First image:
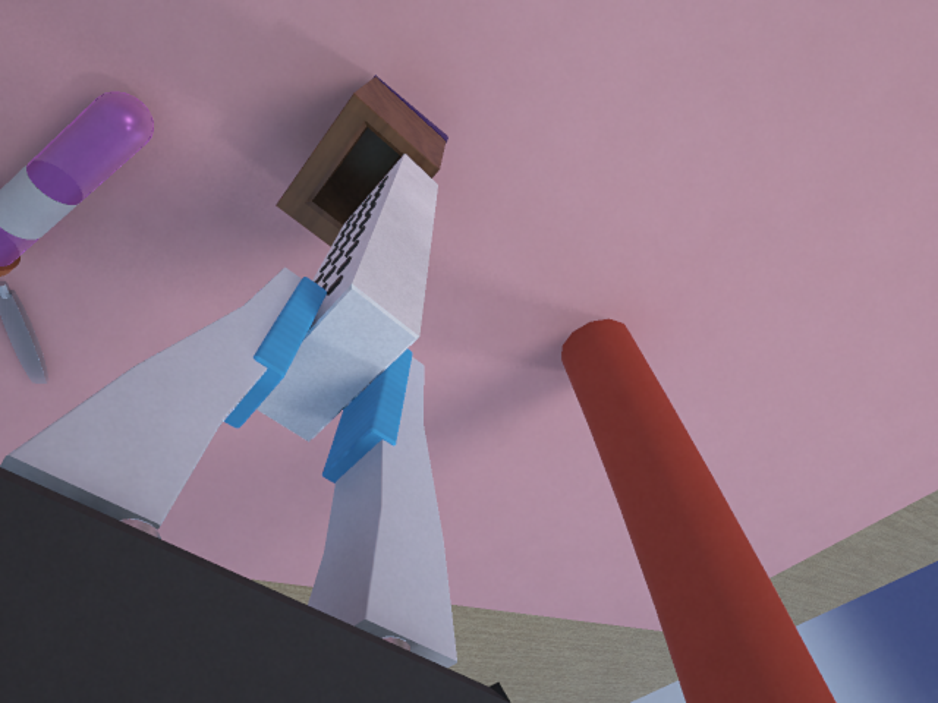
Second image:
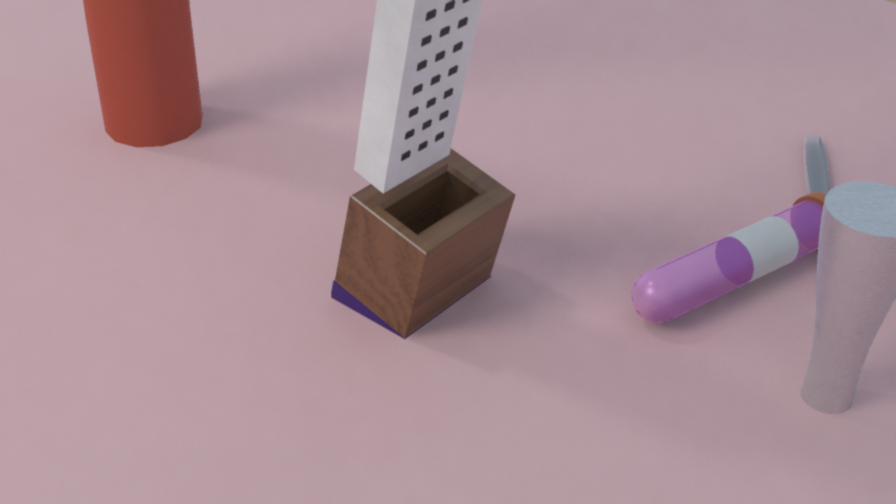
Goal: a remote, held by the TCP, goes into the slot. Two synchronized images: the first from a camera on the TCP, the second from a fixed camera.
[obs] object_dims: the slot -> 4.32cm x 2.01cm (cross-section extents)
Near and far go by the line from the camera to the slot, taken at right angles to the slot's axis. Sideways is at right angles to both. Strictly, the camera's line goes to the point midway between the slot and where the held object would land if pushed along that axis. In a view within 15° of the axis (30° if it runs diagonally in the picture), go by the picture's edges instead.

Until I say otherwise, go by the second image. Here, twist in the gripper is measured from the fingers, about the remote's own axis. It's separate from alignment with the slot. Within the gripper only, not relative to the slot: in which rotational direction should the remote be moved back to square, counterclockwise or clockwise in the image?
Counterclockwise
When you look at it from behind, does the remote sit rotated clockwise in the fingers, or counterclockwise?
clockwise
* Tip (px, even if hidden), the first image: (390, 205)
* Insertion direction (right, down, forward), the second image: [-0.19, 0.70, 0.69]
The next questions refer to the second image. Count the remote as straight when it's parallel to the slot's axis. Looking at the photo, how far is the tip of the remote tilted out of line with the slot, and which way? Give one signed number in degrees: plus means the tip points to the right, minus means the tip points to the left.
2°
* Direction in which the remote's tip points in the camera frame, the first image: [-0.02, -0.53, 0.85]
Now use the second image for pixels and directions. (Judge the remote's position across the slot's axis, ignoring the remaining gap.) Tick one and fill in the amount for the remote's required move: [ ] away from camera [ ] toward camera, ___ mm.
Toward camera, 3.8 mm
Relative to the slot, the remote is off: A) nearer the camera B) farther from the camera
B
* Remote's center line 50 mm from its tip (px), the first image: (374, 246)
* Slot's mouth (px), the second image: (433, 198)
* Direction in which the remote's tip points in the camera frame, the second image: [-0.16, 0.68, 0.72]
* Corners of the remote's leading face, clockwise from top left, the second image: (355, 170), (420, 134), (447, 155), (383, 192)
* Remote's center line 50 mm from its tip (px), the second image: (418, 73)
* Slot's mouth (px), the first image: (356, 181)
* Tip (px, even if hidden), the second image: (402, 162)
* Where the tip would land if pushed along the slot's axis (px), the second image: (397, 184)
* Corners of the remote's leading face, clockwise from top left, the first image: (405, 155), (436, 184), (376, 250), (345, 224)
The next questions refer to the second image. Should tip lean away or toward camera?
toward
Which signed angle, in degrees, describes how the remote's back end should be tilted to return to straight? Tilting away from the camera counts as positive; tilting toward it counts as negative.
+2°
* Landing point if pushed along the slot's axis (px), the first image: (394, 195)
